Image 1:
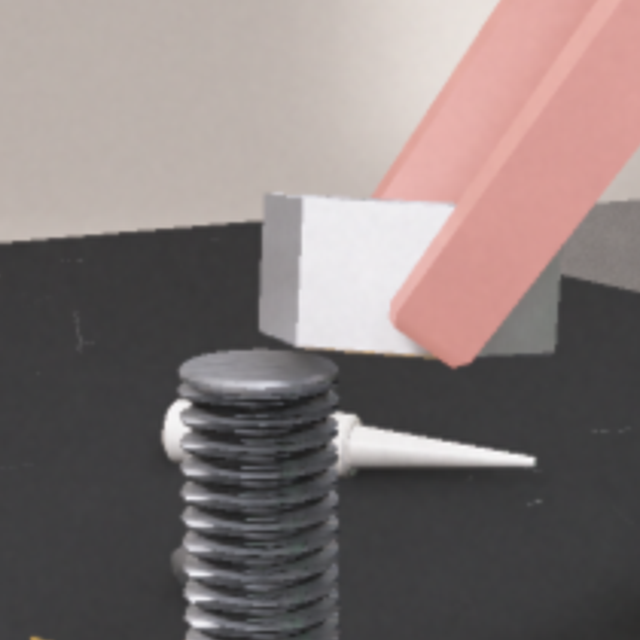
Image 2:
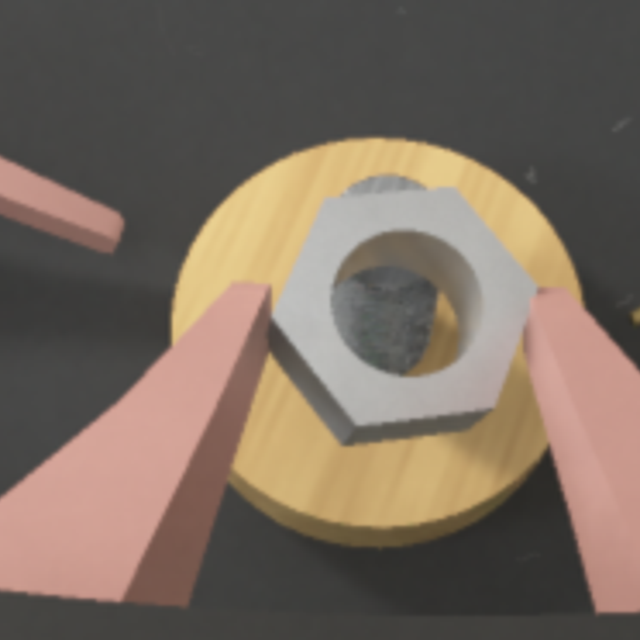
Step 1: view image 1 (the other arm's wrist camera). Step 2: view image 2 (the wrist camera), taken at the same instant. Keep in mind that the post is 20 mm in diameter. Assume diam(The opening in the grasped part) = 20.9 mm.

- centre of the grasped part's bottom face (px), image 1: [404, 343]
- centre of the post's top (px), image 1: [258, 365]
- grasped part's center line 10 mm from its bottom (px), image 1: [408, 260]
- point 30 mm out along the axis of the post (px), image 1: [254, 112]
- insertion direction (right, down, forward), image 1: [-0.01, 0.96, 0.28]
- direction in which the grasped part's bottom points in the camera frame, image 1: [-0.06, 0.98, 0.17]
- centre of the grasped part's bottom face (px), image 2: [388, 333]
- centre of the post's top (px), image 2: [388, 229]
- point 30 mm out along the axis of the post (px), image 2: [397, 141]
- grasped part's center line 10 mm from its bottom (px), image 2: [399, 315]
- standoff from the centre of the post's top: 0.0023 m
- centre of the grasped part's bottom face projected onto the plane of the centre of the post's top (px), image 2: [388, 338]
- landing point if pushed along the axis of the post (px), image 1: [404, 361]

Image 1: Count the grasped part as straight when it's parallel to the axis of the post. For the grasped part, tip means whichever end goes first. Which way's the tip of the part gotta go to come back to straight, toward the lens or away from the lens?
Away

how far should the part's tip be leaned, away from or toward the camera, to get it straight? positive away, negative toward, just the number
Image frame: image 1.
+6.7°

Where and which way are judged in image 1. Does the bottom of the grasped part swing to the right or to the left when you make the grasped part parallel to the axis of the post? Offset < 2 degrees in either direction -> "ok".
right

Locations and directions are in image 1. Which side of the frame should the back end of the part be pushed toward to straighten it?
Left

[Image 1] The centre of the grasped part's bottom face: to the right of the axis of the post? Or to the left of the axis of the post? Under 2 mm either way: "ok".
right

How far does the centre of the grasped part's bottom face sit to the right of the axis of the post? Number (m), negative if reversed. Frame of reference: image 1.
0.0177

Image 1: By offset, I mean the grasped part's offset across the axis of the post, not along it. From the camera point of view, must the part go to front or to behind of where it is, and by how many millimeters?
To front, 2.0 mm

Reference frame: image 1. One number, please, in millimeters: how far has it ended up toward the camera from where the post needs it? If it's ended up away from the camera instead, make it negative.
-2.0 mm

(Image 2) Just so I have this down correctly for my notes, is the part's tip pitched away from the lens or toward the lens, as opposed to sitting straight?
Away
